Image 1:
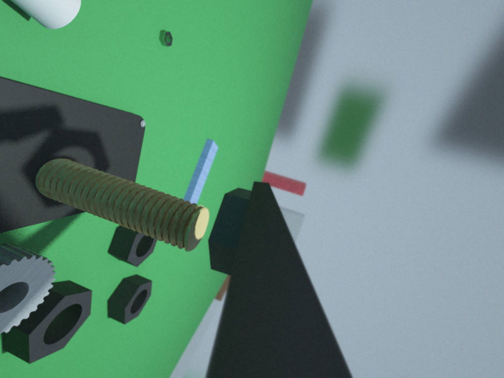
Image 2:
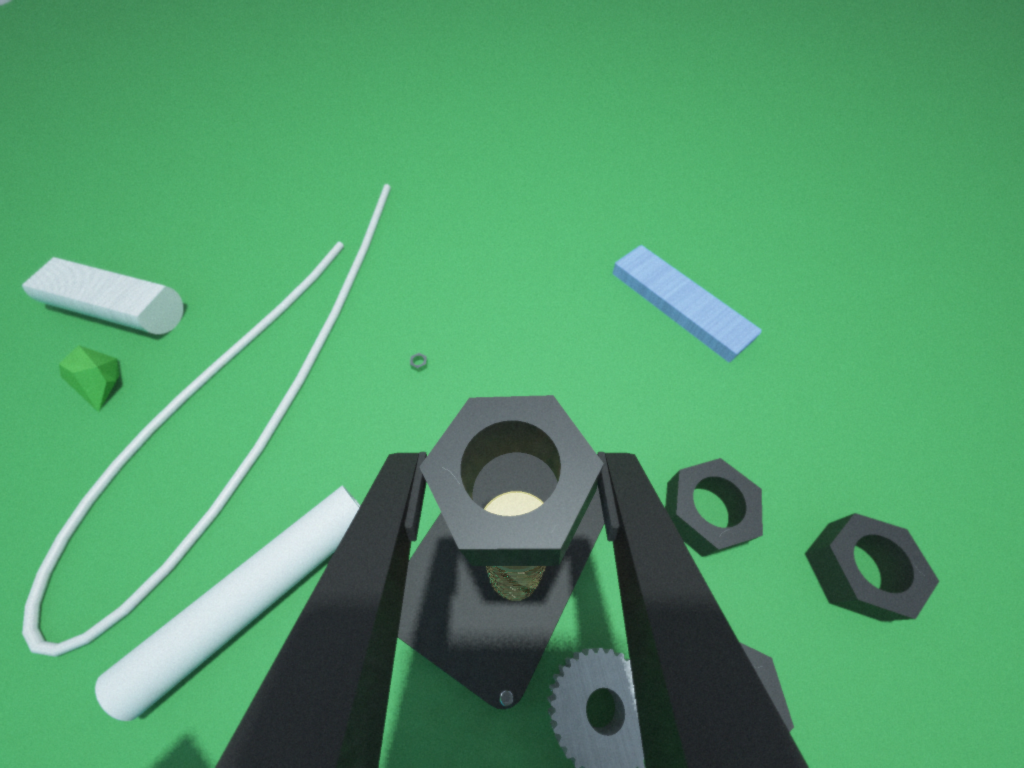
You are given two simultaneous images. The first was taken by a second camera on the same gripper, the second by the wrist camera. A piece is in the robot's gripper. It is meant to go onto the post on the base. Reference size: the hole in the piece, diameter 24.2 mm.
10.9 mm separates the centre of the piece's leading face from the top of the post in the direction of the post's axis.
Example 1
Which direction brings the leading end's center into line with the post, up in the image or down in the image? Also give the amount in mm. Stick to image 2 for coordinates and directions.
Down, 8 mm

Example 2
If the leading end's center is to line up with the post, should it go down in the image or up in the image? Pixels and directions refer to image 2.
Down

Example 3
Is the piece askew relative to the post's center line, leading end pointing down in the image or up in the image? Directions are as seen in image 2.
Down

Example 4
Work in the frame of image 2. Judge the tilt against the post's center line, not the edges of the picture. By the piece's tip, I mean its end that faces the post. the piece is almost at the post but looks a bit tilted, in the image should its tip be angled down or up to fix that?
its tip should be angled up.

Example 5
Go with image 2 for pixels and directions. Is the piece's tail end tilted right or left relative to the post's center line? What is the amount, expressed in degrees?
Left, 4 deg

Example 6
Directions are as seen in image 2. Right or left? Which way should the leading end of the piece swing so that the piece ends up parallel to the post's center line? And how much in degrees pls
Left, 4 deg
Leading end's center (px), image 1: [225, 225]
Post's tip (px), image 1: [199, 229]
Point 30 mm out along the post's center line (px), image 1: [255, 250]
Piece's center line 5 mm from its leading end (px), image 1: [234, 228]
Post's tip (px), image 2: [516, 529]
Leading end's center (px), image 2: [515, 492]
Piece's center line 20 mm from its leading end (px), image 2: [510, 465]
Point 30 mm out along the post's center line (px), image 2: [517, 500]
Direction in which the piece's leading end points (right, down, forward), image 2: [0.07, 0.53, 0.85]
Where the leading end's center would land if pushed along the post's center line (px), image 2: [515, 503]
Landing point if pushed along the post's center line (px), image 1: [206, 218]
